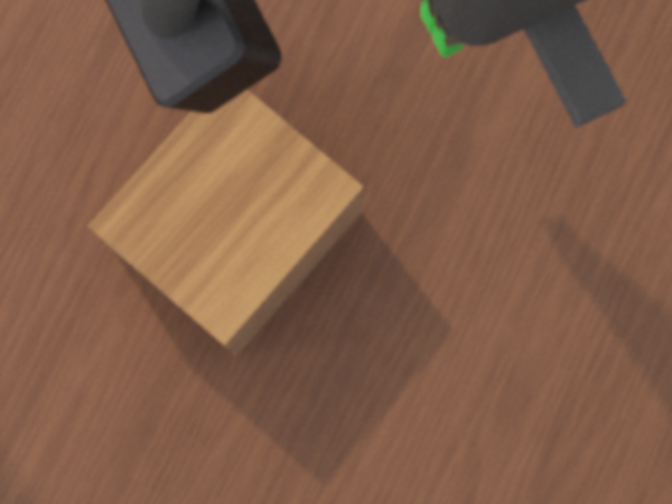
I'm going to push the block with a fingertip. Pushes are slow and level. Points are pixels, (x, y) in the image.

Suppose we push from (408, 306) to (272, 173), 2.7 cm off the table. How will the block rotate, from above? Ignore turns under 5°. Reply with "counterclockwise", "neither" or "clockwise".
counterclockwise
